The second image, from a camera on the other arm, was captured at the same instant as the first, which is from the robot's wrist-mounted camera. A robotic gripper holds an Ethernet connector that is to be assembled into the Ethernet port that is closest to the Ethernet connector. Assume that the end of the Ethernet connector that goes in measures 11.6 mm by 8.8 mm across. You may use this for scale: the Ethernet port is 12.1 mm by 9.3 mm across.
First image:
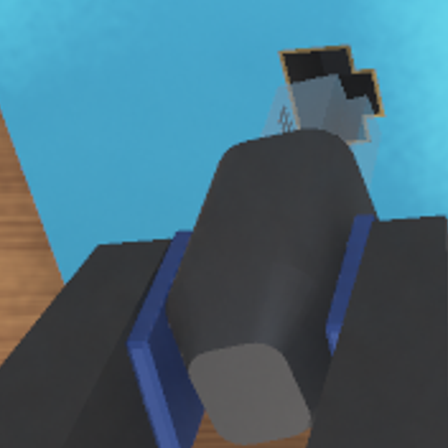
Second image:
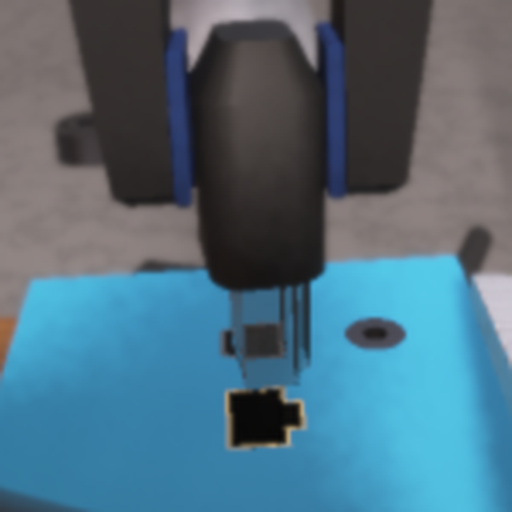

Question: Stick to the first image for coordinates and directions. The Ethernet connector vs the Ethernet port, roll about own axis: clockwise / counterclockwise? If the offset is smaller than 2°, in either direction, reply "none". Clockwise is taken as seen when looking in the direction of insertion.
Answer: Counterclockwise
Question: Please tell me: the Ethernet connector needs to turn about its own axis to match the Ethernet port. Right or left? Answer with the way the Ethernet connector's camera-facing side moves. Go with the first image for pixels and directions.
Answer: Right
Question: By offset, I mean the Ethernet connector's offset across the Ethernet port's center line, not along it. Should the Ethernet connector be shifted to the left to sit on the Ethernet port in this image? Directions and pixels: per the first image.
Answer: Yes
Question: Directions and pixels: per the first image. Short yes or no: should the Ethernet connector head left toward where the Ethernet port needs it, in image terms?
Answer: Yes
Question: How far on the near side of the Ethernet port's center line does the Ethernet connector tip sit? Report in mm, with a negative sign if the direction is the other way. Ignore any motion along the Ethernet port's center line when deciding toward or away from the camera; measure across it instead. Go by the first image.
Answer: 2
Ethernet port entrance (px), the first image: x=325, y=97
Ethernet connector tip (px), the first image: x=325, y=124
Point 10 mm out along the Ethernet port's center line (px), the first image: x=311, y=146
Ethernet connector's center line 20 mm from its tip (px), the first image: x=295, y=233
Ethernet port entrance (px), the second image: x=256, y=417
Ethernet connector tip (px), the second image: x=264, y=364
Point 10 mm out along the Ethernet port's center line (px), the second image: x=253, y=352
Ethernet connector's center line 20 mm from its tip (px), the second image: x=259, y=220
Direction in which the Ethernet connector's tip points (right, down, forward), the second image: [0.00, 0.89, 0.46]
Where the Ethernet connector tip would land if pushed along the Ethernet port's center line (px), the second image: x=267, y=411
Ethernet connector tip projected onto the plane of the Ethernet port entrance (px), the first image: x=335, y=88
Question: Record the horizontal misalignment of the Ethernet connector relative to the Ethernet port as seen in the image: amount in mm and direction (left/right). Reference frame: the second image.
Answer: 1 mm right
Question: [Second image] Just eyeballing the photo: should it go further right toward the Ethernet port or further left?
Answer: It should go further left.
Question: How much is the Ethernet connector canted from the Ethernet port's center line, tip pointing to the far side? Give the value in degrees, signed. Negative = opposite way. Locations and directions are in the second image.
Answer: -1
